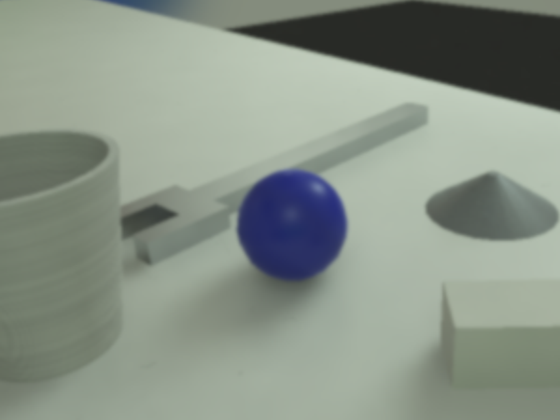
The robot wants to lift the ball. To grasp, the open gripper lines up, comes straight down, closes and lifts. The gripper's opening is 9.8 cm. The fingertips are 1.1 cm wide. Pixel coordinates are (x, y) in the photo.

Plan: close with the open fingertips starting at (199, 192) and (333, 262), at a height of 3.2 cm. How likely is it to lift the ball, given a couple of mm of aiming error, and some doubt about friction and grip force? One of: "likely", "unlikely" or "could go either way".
could go either way
